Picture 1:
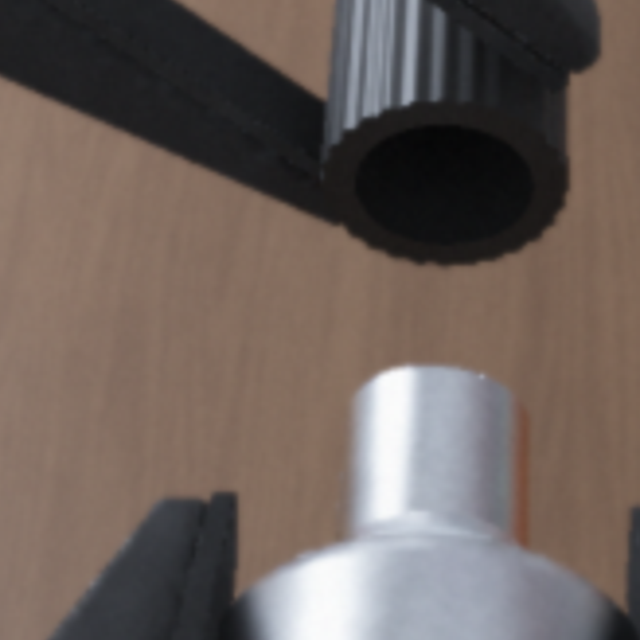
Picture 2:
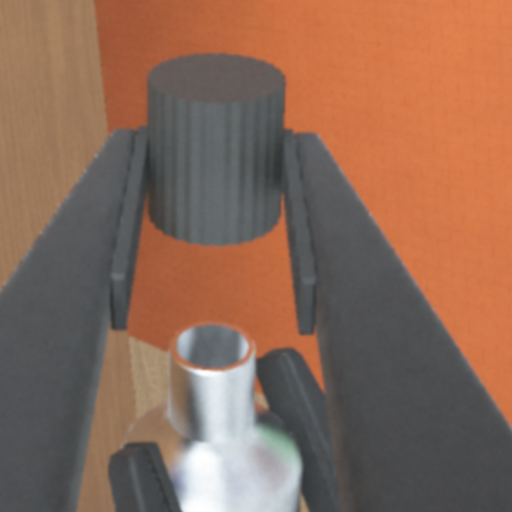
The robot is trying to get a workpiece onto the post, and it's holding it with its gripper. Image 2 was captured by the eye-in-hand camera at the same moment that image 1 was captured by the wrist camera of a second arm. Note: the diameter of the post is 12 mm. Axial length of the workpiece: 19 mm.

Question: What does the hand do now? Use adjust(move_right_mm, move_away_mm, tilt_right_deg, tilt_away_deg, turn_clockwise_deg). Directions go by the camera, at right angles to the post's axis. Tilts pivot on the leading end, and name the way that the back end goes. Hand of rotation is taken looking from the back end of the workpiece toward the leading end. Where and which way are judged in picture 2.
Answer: adjust(0.0, 0.0, 0, 0, 0)
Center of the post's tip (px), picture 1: (436, 420)
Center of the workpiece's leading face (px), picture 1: (444, 186)
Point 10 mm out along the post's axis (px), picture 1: (440, 301)
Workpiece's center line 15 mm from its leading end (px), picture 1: (449, 39)
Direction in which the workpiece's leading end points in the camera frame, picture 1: [-0.03, 0.75, -0.66]
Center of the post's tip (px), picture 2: (212, 345)
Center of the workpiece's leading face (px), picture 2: (214, 211)
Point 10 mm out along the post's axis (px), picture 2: (213, 281)
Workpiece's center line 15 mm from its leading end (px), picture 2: (215, 107)
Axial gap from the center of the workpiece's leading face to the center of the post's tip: 21 mm
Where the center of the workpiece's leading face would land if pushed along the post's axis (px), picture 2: (212, 345)
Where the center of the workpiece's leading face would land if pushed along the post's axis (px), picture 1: (436, 420)
